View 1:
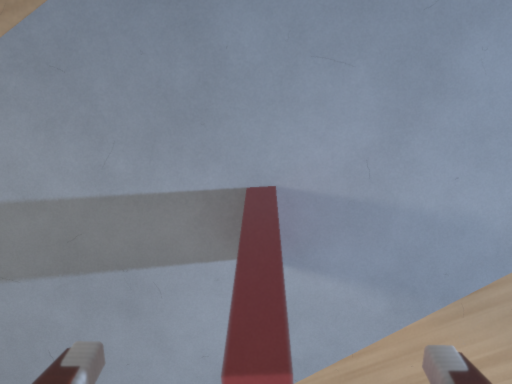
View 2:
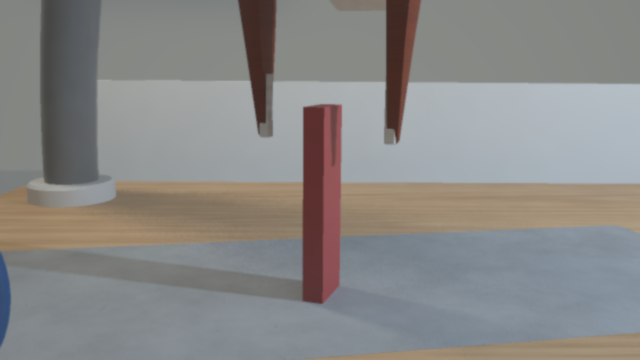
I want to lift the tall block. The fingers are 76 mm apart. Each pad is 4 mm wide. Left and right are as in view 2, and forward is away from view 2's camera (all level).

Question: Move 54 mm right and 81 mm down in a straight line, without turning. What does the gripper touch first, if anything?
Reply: The tall block
